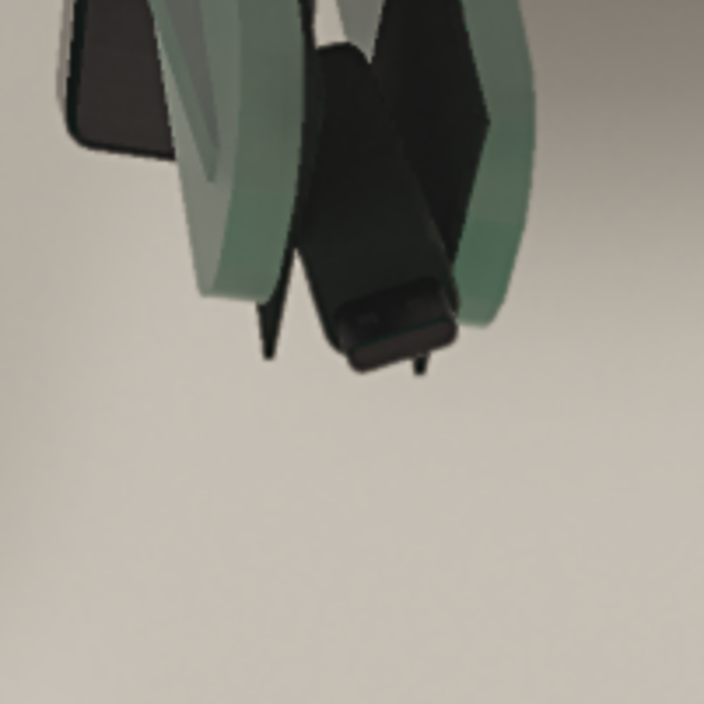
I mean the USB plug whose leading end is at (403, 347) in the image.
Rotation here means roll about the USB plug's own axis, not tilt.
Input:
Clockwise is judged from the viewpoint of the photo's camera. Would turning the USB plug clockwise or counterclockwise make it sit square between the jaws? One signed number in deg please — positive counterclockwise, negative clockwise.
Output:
-26.2
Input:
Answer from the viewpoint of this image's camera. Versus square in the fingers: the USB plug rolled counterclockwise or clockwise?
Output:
Counterclockwise
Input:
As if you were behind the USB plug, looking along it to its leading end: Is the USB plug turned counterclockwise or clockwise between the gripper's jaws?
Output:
Clockwise
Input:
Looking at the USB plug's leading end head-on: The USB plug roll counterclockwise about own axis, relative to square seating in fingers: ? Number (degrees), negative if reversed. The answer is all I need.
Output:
+26.2
